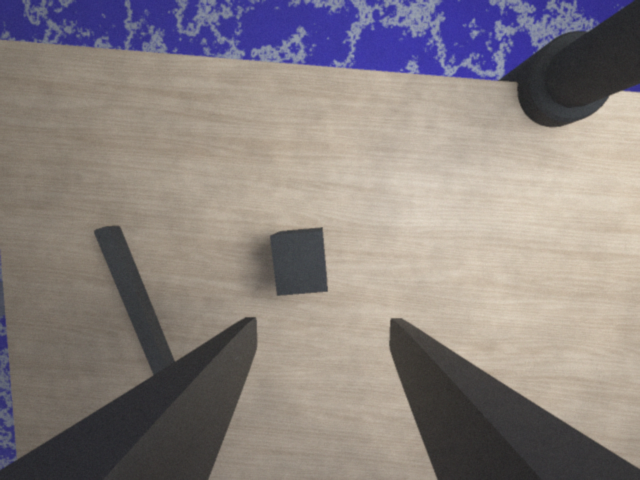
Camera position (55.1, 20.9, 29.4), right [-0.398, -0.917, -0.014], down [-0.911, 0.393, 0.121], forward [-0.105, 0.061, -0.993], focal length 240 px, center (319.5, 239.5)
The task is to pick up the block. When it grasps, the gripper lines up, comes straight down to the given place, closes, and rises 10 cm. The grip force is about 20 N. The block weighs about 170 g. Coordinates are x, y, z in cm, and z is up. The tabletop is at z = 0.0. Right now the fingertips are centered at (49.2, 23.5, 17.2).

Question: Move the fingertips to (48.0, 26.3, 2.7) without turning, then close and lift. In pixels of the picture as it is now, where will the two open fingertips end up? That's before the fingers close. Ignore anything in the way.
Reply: (274, 287) and (336, 287)

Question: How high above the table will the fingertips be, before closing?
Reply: 2.7 cm

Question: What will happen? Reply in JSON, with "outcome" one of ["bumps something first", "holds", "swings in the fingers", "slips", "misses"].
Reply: {"outcome": "holds"}

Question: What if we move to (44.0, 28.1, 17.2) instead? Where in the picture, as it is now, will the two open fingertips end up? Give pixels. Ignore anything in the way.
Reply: (222, 440) and (346, 441)

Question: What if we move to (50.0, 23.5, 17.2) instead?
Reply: (251, 319) and (384, 320)

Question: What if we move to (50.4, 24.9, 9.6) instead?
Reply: (260, 281) and (344, 281)

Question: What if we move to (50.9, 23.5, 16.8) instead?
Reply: (245, 301) and (376, 302)
